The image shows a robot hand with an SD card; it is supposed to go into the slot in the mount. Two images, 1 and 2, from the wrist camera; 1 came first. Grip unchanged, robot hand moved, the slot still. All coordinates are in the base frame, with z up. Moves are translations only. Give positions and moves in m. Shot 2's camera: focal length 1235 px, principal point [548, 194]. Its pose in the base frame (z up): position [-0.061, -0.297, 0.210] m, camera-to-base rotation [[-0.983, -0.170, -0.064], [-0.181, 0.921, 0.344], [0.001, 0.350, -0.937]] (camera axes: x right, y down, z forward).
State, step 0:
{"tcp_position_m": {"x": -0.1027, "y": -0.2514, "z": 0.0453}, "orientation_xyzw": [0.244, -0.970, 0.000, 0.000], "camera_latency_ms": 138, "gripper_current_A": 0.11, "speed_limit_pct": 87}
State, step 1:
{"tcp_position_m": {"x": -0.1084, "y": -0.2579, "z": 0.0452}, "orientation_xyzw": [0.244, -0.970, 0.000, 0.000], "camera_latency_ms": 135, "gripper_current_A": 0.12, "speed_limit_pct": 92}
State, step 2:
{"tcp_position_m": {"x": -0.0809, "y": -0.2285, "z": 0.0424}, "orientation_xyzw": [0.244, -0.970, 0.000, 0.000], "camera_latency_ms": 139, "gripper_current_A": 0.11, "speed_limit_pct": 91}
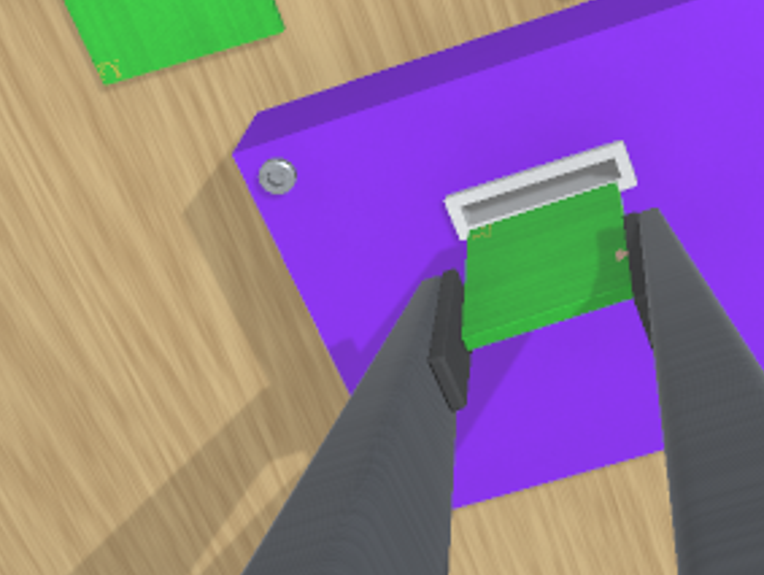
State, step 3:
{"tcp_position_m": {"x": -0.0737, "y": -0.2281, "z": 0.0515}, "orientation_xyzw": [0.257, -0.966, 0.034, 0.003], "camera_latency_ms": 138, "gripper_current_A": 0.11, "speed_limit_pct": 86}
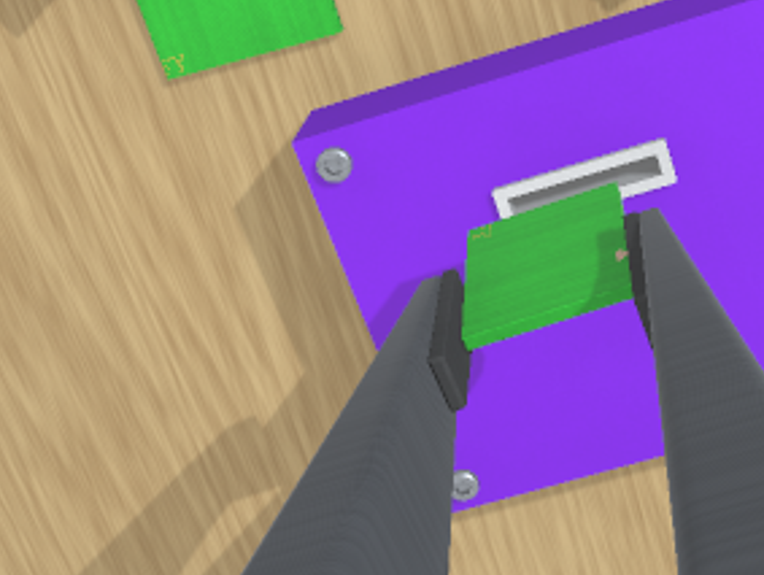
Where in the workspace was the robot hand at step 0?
{"x": -0.1027, "y": -0.2514, "z": 0.0453}
